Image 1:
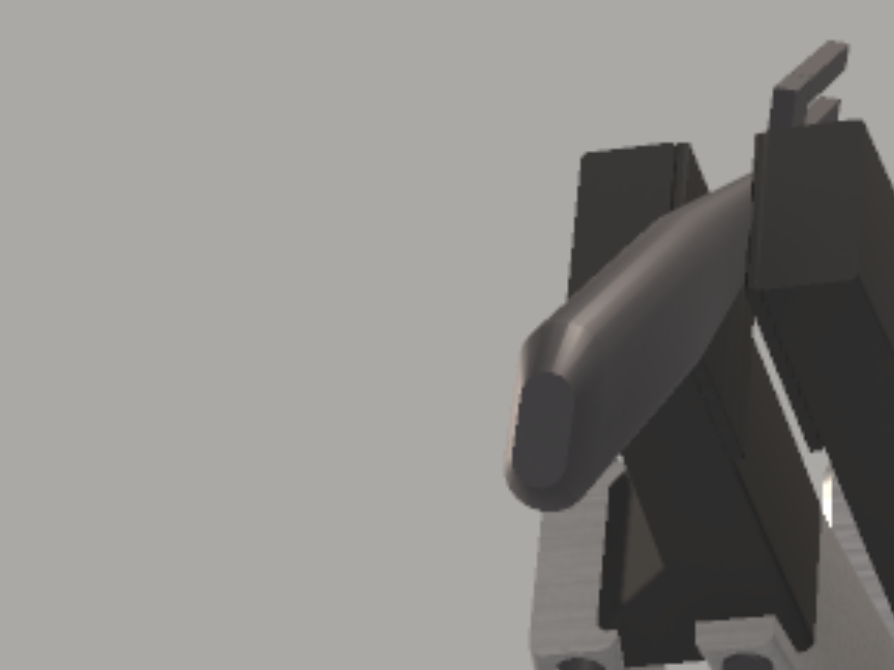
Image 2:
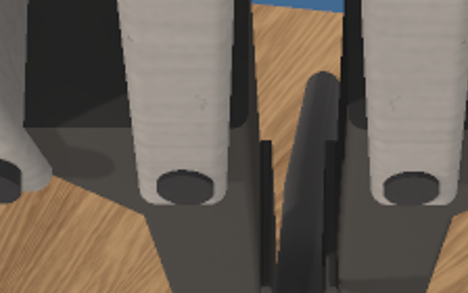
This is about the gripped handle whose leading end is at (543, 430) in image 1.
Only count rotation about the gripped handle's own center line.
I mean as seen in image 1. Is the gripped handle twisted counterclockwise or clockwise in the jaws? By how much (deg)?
clockwise, 17°
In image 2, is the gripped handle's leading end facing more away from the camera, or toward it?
away
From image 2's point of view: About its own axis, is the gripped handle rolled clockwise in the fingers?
no
